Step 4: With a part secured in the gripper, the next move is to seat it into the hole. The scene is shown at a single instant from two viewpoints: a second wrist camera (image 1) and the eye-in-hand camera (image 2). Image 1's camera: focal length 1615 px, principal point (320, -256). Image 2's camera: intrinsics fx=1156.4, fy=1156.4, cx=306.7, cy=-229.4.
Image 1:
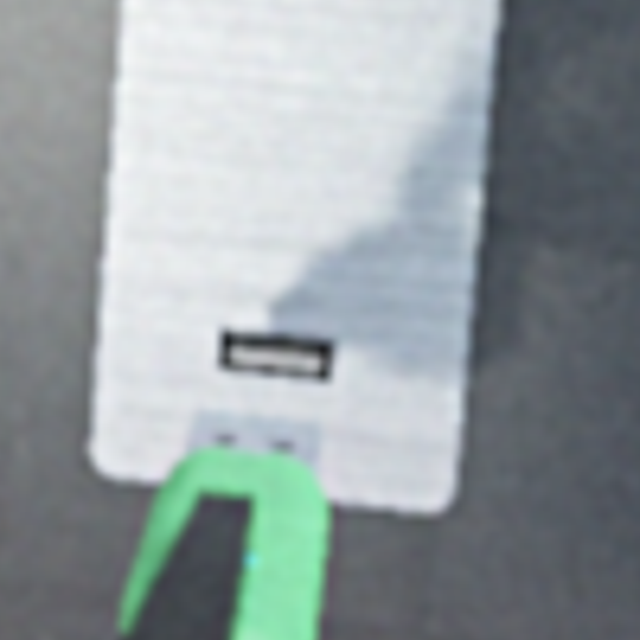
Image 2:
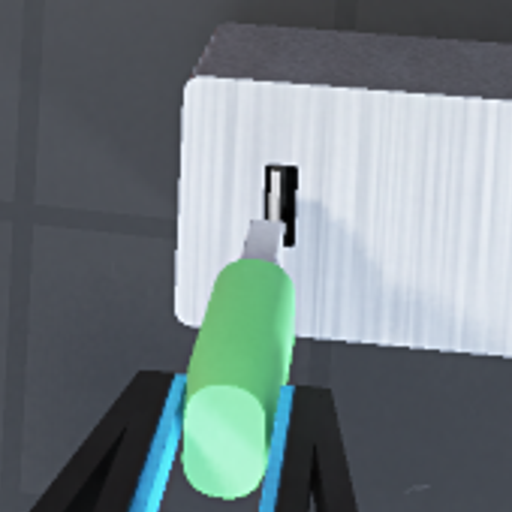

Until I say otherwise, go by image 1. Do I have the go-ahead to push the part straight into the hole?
Yes. It's lined up and straight, so push it straight in.
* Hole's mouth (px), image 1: (275, 355)
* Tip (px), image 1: (258, 435)
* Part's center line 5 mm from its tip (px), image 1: (252, 462)
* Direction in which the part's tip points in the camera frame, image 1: [0.07, -0.07, 1.00]
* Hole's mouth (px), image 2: (279, 205)
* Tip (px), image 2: (265, 263)
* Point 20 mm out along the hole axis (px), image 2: (263, 277)
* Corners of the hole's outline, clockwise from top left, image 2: (265, 163), (298, 166), (294, 248), (261, 245)
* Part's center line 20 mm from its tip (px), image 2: (244, 352)
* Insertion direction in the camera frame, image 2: [0.08, -0.08, 0.99]
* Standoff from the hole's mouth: 16.7 mm
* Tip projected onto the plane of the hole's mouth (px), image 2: (279, 205)
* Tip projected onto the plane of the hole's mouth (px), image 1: (275, 356)
